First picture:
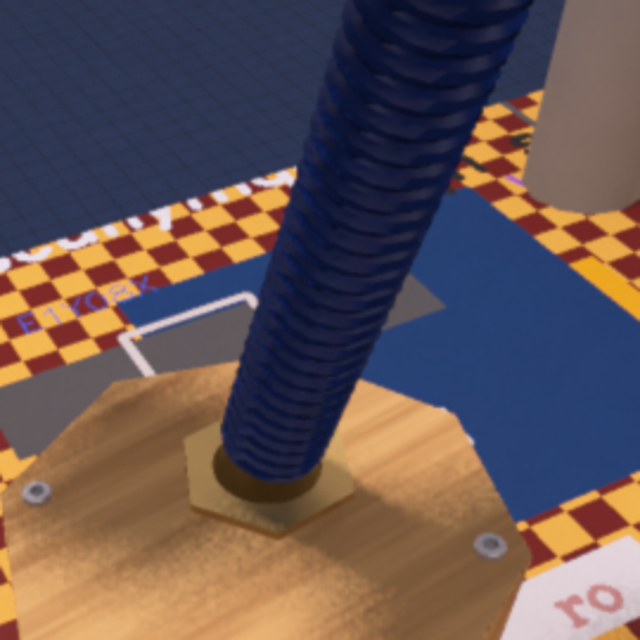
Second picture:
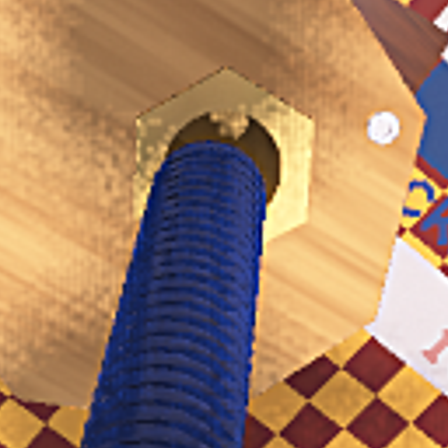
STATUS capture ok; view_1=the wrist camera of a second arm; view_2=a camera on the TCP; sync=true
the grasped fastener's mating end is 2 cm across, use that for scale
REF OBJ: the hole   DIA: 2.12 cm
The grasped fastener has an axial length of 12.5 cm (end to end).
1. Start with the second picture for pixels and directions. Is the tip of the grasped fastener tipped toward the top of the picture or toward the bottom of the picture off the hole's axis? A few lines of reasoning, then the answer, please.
Tip at (208, 191)
50 mm back along its center line: (177, 362)
If it were straight, that would be at (221, 282)
The difference has a component of 85.9 px toward the bottom of the picture
At about 7.14 px/mm, that's 85.9 / 7.14 = 12.0 mm
Its back end leans asin(12.0 / 50) = 14° that way, so its tip points toward the top of the picture
=> Up
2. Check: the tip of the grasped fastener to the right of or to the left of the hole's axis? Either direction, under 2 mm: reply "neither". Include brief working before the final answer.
Tip at (208, 191), hole at (222, 170)
Gap along the axis ≈ 9.1 mm
Pushed straight in, it lands at (207, 180)
Its miss has a component of 14.8 px to the left
Scale that way ≈ 5.61 px/mm
Offset = 14.8 / 5.61 = 2.6 mm
=> Left
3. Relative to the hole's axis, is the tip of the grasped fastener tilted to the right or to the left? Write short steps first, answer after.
Tip at (208, 191)
50 mm back along its center line: (177, 362)
If it were straight, that would be at (221, 282)
The difference has a component of 40.6 px to the left
At about 7.62 px/mm, that's 40.6 / 7.62 = 5.3 mm
Its back end leans asin(5.3 / 50) = 6° that way, so its tip points to the right
=> Right
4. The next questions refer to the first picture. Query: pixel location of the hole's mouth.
(267, 464)
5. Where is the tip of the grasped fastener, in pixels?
(271, 440)
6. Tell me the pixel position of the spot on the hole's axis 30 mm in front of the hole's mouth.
(273, 334)
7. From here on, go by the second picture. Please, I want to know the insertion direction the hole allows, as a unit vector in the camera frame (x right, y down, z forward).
[0.05, -0.38, 0.92]
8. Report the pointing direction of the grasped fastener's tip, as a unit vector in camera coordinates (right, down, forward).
[0.15, -0.59, 0.79]
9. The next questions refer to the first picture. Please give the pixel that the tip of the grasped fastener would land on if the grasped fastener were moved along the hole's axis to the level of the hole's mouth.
(270, 475)
